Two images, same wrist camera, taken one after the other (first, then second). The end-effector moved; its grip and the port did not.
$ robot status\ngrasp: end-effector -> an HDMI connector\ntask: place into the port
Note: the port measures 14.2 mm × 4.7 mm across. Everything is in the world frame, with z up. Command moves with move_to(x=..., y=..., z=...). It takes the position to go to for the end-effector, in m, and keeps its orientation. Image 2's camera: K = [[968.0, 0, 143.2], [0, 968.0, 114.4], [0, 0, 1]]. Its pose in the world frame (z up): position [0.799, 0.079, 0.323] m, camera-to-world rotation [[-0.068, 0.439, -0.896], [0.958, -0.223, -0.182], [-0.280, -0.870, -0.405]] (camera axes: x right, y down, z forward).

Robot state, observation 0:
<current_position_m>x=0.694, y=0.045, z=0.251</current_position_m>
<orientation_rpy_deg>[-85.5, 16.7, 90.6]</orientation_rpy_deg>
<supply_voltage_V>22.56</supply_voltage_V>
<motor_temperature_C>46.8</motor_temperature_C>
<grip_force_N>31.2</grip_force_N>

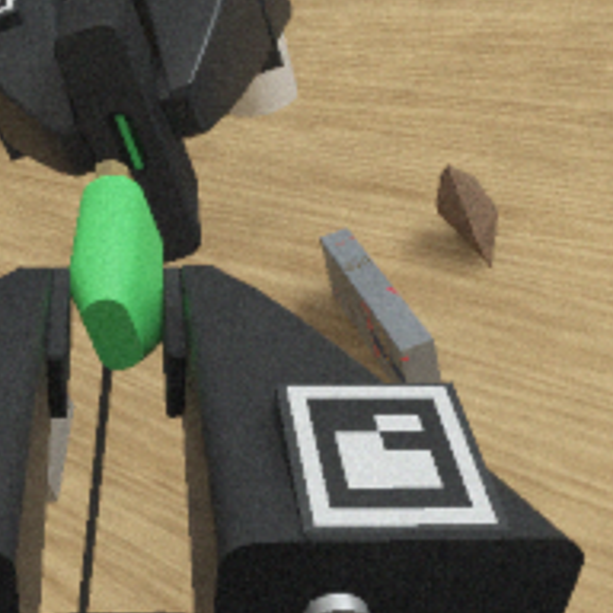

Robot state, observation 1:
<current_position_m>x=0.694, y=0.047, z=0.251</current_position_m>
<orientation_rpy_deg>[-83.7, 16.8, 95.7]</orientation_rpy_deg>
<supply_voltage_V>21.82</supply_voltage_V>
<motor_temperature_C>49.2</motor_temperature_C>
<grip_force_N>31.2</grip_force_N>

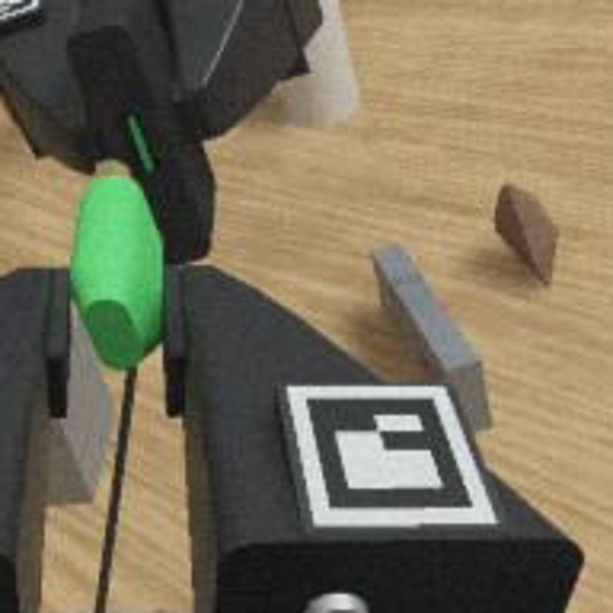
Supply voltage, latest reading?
21.82 V
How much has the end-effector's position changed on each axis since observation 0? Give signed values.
x=0.000, y=0.002, z=0.000
